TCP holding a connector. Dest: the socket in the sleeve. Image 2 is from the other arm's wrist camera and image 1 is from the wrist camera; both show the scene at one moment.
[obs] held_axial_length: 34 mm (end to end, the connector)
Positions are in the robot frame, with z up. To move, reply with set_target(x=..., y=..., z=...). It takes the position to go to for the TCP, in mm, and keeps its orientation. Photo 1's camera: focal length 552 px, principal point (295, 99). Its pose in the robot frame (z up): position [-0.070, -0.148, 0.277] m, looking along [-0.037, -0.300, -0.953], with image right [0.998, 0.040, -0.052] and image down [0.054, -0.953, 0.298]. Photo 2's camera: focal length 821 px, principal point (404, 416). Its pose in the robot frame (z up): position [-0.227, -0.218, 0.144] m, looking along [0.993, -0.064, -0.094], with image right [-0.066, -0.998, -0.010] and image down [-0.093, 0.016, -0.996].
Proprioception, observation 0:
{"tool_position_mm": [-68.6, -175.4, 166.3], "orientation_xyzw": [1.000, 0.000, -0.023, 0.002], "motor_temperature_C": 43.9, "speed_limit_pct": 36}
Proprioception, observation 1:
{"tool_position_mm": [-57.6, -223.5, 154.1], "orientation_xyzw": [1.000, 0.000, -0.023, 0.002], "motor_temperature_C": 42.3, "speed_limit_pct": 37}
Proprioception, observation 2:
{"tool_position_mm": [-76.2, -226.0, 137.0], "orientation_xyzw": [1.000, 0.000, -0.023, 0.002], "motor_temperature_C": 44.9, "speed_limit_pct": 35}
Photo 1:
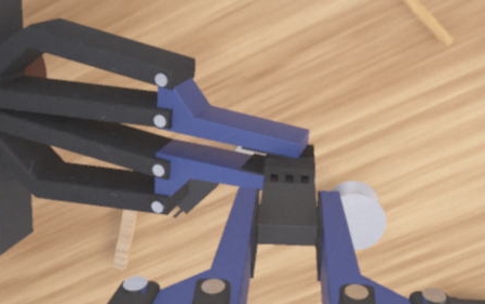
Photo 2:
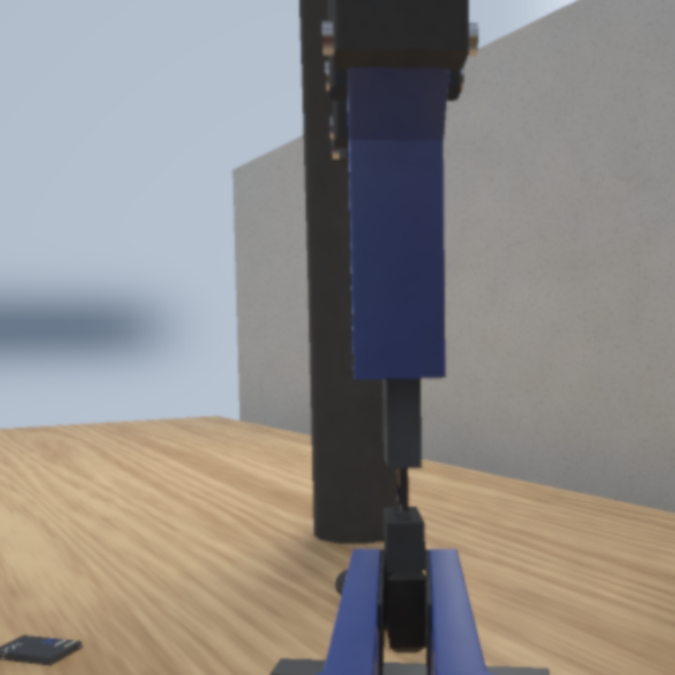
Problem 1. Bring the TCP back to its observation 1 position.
set_target(x=-57.6, y=-223.5, z=154.1)
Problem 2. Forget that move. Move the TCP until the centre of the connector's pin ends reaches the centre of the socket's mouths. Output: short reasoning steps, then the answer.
Now at [-76.2, -226.0, 137.0]
Move by [-0.1, 0.0, -1.4]
x: -76.2 - 0.1 = -76.3
y: -226.0 + 0.0 = -226.0
z: 137.0 - 1.4 = 135.6
So: set_target(x=-76.3, y=-226.0, z=135.6)
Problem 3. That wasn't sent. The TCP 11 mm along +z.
set_target(x=-76.2, y=-226.0, z=148.0)
